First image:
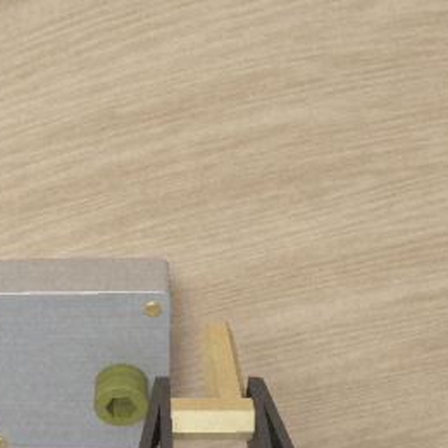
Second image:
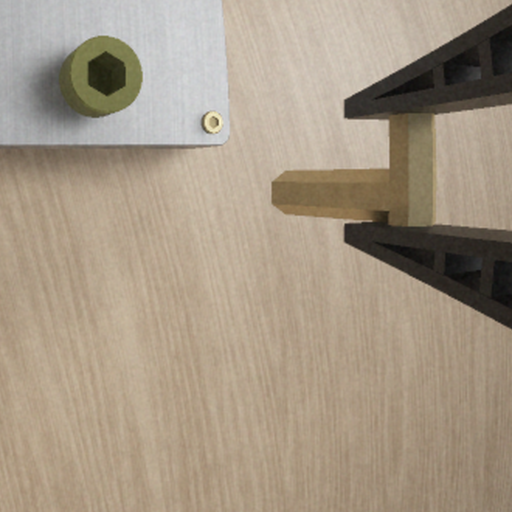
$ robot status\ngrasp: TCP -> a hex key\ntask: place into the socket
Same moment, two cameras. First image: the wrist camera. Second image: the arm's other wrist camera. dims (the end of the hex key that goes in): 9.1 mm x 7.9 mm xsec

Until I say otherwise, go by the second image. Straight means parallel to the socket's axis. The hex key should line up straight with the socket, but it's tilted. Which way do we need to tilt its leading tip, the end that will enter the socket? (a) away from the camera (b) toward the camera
a
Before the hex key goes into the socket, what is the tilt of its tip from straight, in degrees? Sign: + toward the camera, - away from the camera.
+7°
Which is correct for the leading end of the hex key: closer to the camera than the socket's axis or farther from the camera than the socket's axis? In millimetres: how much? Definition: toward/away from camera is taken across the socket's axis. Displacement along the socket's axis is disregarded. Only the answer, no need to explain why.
33.0 mm farther
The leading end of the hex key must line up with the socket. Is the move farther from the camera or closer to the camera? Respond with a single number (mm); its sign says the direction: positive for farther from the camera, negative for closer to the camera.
-33.0
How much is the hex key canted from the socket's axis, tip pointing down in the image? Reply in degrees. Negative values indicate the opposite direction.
-1
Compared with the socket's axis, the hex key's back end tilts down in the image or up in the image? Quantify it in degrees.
1° down
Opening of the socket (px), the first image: (121, 407)
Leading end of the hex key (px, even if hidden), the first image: (215, 332)
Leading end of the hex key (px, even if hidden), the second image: (284, 192)
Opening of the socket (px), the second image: (106, 73)
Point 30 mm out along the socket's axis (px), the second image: (152, 46)
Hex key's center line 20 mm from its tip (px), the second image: (347, 194)
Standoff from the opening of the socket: 10.9 mm
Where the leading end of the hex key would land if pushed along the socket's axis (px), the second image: (260, 191)
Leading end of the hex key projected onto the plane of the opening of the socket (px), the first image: (212, 308)
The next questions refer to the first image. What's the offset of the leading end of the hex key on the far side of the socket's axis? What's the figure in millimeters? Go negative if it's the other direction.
-35.7
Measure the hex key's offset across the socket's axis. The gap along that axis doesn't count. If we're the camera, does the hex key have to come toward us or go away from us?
away from us
